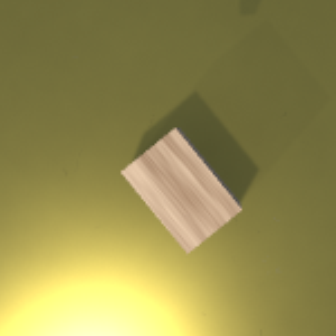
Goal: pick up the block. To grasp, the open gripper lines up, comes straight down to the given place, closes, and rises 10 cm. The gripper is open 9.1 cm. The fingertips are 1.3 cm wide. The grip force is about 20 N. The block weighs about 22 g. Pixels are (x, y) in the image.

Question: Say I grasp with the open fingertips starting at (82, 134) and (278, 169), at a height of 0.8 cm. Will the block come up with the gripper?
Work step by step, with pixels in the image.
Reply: Way in: clear.
The fingers overlap it by 1.9 cm from their tips.
They meet a corner or a slope.
That's too steep for friction to hold.
Answer: No.
